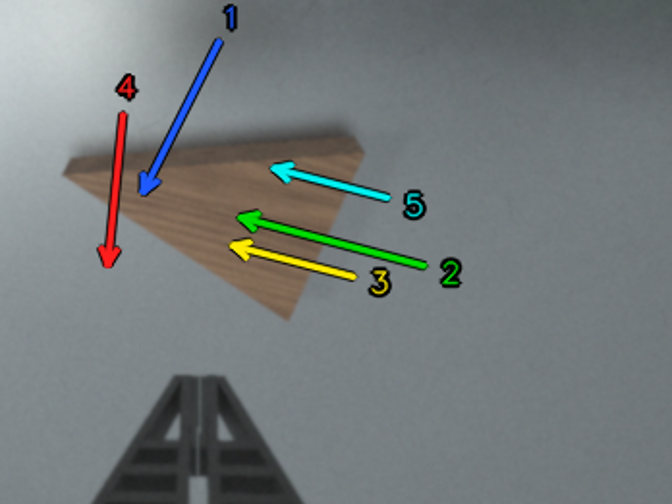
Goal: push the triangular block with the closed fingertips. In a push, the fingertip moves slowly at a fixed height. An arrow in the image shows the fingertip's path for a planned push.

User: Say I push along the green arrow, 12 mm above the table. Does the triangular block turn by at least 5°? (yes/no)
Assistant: no

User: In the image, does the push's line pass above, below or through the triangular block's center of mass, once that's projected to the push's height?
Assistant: Through it

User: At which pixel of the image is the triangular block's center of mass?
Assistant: (238, 211)

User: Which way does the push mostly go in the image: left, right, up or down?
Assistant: left
